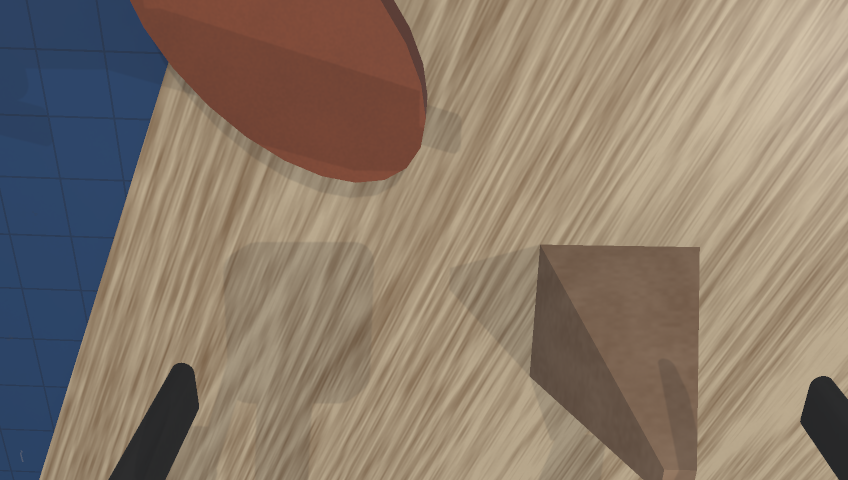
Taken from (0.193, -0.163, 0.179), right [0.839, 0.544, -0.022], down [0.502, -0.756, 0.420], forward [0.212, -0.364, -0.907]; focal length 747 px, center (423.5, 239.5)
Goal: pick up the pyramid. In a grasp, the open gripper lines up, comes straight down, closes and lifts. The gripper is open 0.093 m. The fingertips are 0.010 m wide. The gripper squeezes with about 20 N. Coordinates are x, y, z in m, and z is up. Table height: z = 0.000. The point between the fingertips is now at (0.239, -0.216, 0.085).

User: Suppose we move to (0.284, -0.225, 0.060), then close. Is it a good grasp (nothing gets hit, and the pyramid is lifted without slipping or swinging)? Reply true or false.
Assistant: true
